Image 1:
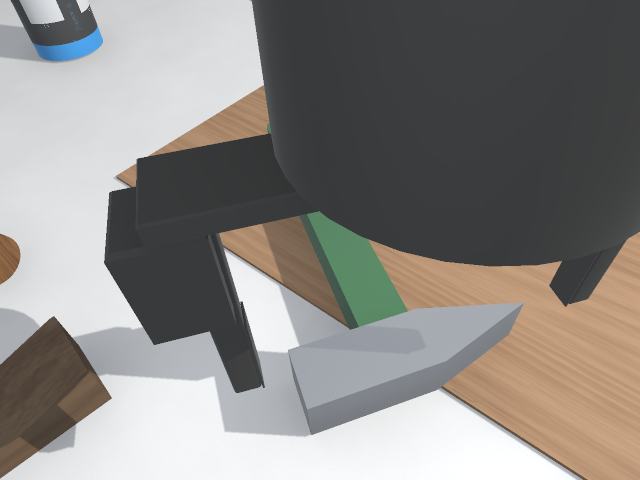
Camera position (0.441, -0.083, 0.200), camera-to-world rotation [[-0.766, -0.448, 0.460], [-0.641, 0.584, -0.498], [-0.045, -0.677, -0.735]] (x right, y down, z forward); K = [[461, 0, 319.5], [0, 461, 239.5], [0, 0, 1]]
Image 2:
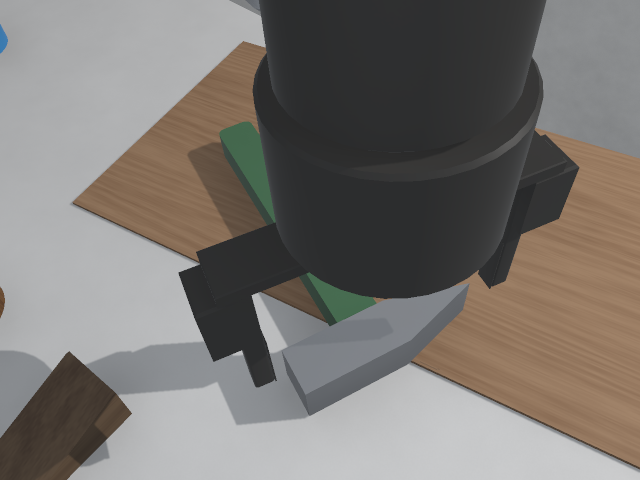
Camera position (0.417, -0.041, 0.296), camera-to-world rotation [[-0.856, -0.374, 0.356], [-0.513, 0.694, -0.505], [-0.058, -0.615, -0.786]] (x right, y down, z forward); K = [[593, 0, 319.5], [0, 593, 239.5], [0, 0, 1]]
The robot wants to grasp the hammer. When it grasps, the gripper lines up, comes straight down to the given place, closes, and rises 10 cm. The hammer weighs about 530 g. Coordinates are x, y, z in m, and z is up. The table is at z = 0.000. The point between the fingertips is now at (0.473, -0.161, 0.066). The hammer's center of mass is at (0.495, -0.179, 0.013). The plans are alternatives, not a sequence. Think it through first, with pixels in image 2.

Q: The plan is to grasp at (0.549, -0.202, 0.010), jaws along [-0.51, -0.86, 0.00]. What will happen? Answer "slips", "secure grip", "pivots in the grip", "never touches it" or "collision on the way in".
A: Open fingertips: (215, 302) and (371, 230)
Their height above the table: 0.010 m
Way in: clear.
The fingers overlap it by 0.010 m from their tips.
Width at the pads: 0.025 m
Once gripped, the pads press on it about 10° from head-on.
Weight: about 530 g
Center of mass: (358, 331), 0.059 m horizontally from the middle of where it's gripped
That's more twist than the pads can resist.
Answer: pivots in the grip

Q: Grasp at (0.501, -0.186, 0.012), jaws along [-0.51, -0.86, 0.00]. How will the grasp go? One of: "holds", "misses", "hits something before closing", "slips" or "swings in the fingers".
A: Open fingertips: (269, 361) and (433, 278)
Their height above the table: 0.012 m
Way in: clear.
The fingers overlap it by 0.008 m from their tips.
Width at the pads: 0.023 m
Once gripped, the pads press on it head-on.
Weight: about 530 g
Center of mass: (358, 331), 0.009 m horizontally from the middle of where it's gripped
The pads can hold that.
Answer: holds

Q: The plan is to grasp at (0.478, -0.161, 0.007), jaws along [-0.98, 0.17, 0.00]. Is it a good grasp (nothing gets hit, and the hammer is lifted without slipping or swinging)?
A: Open fingertips: (297, 323) and (456, 441)
Their height above the table: 0.007 m
Way in: clear.
The fingers overlap it by 0.020 m from their tips.
Width at the pads: 0.029 m
Once gripped, the pads press on it about 10° from head-on.
Weight: about 530 g
Center of mass: (358, 331), 0.016 m horizontally from the middle of where it's gripped
The pads can hold that.
Answer: Yes.
